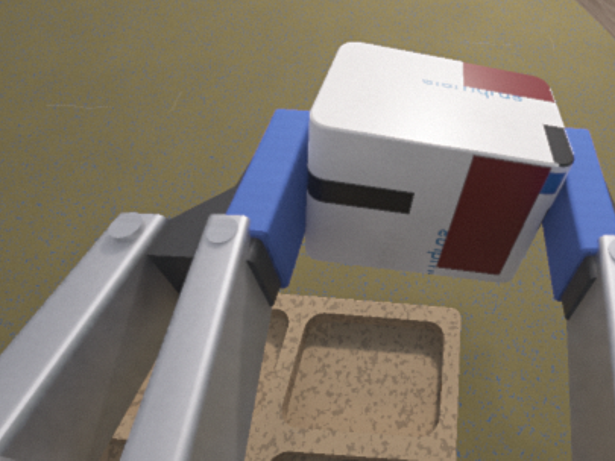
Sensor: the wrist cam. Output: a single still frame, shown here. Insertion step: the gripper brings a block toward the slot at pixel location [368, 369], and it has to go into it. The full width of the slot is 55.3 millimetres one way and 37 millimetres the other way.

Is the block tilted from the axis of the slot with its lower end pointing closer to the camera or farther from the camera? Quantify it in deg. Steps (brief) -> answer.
Lower end at (416, 217)
30 mm back along its center line: (439, 130)
If it were straight, that would be at (420, 143)
The difference has a component of 13.1 px farther from the camera
At about 3.5 px/mm, that's 13.1 / 3.5 = 3.7 mm
Its rear end leans asin(3.7 / 30) = 7° that way, so its lower end points closer to the camera
So: 7 deg closer
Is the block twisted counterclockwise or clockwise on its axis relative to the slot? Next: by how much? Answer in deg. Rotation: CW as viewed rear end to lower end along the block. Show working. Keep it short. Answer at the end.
Across its lower end, its midline runs from (320, 203) to (507, 229)
Matched to the slot, that would run from (321, 201) to (507, 232)
So it's rolled about 2° counterclockwise
So: 2 deg counterclockwise
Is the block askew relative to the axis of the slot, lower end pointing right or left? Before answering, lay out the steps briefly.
Lower end at (416, 217)
30 mm back along its center line: (439, 130)
If it were straight, that would be at (420, 143)
The difference has a component of 21.5 px right
At about 4.56 px/mm, that's 21.5 / 4.56 = 4.7 mm
Its rear end leans asin(4.7 / 30) = 9° that way, so its lower end points left
So: Left
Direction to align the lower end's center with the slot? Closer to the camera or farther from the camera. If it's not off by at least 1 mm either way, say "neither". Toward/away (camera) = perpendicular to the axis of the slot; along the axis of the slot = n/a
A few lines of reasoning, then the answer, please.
Lower end at (416, 217), slot at (368, 369)
Gap along the axis ≈ 84.6 mm
Pushed straight in, it lands at (411, 329)
Its miss has a component of 33.5 px farther from the camera
Scale that way ≈ 2.88 px/mm
Offset = 33.5 / 2.88 = 11.6 mm
So: Closer
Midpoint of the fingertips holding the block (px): (432, 149)
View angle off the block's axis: 40 deg
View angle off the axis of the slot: 14 deg
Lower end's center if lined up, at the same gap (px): (349, 269)
